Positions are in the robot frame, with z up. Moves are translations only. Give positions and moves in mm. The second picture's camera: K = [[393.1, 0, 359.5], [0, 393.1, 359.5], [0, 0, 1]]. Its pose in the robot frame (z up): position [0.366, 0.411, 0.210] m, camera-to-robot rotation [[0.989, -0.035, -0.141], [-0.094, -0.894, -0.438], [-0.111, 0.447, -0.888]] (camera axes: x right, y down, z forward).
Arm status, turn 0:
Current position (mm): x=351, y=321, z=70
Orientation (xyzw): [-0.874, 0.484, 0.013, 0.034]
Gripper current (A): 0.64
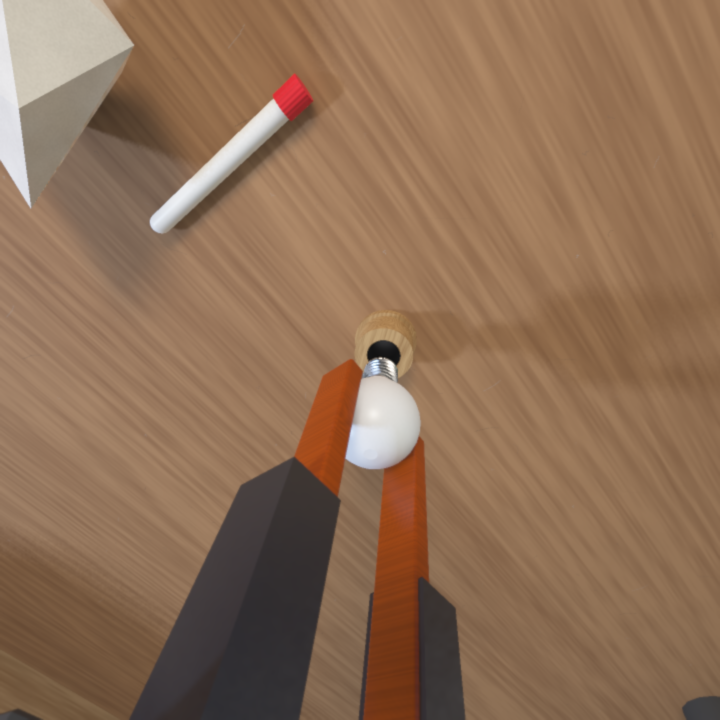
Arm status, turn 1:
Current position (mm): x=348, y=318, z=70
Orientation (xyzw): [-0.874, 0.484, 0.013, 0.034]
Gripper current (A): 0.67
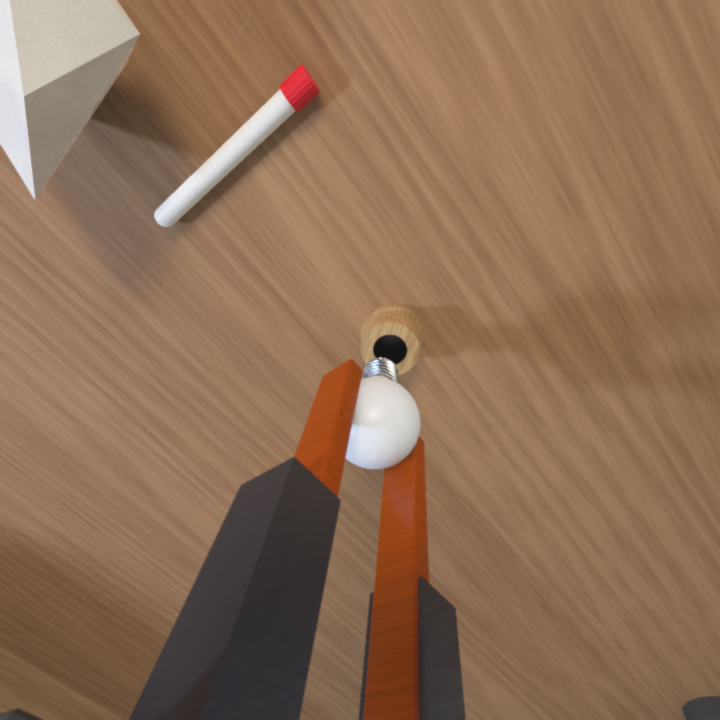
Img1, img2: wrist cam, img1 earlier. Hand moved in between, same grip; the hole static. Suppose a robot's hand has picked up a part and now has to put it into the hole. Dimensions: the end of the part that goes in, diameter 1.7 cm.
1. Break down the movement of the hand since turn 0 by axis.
x=-3, y=-3, z=0

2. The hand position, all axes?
x=348, y=318, z=70

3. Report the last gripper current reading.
0.67 A
